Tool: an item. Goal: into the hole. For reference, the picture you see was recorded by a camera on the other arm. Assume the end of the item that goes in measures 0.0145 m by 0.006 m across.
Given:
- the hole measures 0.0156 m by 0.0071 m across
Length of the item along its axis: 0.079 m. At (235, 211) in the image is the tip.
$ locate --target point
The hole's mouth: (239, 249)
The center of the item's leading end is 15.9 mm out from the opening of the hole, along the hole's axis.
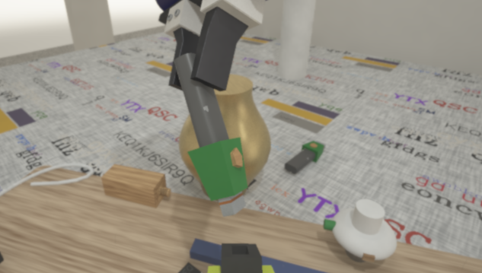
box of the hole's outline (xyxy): [231, 245, 249, 254]
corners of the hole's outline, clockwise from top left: (231, 245), (246, 245), (249, 254), (232, 254)
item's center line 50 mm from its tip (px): (205, 111)
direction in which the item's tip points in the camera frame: [0.29, 0.94, -0.16]
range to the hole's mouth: 14.8 cm
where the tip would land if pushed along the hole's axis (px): (236, 247)
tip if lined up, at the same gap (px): (238, 212)
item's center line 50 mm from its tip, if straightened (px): (232, 108)

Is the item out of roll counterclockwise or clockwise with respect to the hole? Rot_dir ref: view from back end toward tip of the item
clockwise

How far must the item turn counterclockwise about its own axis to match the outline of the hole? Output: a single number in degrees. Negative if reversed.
26.8

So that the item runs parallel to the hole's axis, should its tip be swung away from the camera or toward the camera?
toward

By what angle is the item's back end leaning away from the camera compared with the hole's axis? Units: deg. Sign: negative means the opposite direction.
-4.2

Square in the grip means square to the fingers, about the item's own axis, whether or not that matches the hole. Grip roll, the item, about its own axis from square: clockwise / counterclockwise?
counterclockwise

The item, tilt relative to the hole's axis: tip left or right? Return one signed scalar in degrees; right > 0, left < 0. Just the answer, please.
15.9

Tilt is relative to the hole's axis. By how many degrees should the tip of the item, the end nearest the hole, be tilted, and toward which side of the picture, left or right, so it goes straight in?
15.9° to the left

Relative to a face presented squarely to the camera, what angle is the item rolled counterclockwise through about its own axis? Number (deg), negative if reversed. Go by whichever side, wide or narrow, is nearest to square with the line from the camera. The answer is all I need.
-27.5
